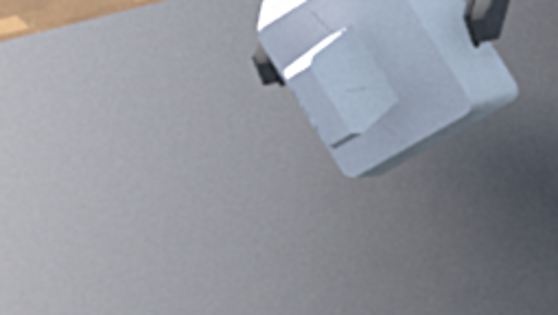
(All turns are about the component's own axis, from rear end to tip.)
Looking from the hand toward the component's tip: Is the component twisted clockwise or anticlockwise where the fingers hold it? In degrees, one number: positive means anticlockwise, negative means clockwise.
-19

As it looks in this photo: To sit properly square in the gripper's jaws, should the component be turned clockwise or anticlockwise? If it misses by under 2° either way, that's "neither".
Clockwise

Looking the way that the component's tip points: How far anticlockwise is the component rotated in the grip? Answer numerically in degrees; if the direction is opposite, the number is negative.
-19

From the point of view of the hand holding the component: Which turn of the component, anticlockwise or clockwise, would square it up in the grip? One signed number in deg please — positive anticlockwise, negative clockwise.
19
